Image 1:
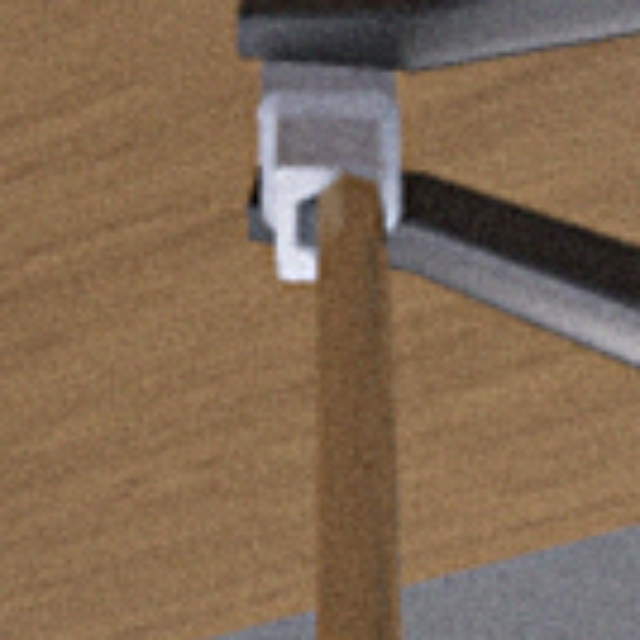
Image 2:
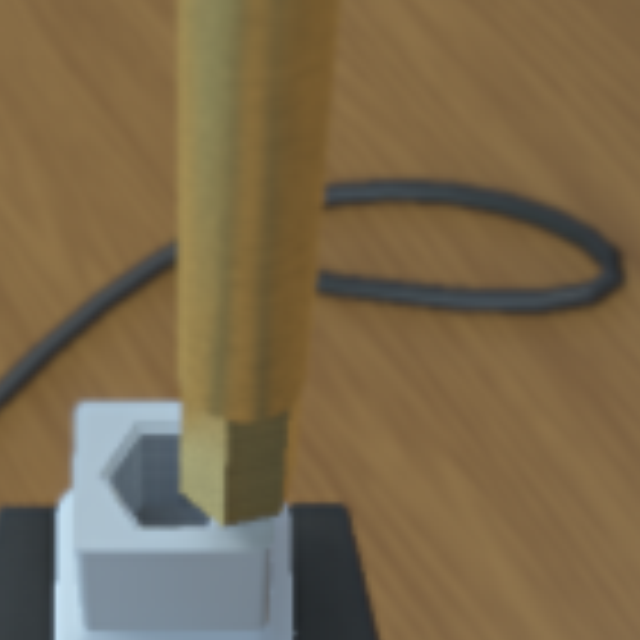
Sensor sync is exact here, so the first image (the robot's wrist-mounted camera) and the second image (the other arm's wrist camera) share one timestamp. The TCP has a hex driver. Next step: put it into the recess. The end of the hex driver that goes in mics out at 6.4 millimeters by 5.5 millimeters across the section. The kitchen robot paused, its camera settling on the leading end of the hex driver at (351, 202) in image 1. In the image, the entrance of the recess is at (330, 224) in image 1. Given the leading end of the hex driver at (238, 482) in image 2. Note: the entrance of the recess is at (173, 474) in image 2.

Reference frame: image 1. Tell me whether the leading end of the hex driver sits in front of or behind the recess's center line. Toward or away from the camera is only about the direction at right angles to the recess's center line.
in front
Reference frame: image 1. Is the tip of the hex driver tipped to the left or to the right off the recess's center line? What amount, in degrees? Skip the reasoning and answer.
0°
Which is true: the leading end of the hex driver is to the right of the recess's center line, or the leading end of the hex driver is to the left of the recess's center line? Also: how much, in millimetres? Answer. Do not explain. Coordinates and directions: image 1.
1.9 mm right
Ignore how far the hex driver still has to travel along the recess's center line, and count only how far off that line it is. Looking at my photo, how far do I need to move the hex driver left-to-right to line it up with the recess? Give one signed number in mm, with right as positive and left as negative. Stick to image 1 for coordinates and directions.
-1.9 mm
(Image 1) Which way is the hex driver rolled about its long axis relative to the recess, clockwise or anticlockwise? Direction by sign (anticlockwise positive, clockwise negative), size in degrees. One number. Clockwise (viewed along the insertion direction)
14
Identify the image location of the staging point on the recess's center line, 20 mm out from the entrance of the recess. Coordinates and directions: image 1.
(331, 354)
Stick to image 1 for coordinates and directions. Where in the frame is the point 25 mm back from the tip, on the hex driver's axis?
(354, 368)
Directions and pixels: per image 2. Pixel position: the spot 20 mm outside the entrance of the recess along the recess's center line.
(171, 231)
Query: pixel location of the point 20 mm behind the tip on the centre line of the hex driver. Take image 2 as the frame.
(249, 233)
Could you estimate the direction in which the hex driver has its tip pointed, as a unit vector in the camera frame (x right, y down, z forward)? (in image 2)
[-0.03, 0.49, 0.87]
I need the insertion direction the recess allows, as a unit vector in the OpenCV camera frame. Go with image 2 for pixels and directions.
[-0.03, 0.49, 0.87]
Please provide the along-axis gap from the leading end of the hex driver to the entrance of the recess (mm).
2.1
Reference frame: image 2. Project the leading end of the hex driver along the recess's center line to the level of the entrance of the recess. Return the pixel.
(237, 504)
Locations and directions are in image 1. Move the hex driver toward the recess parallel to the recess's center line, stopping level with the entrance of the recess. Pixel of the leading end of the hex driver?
(351, 189)
